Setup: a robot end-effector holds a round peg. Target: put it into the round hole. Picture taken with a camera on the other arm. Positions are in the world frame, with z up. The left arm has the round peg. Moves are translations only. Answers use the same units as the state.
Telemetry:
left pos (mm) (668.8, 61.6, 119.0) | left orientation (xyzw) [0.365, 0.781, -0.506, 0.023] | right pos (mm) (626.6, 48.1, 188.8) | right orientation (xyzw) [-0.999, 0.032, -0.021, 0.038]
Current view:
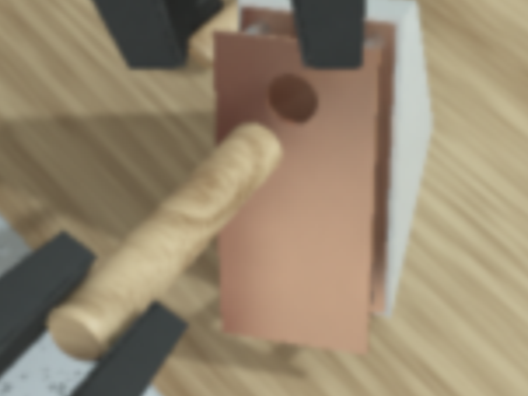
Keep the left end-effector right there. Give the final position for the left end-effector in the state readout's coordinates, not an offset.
(668.8, 61.6, 119.0)
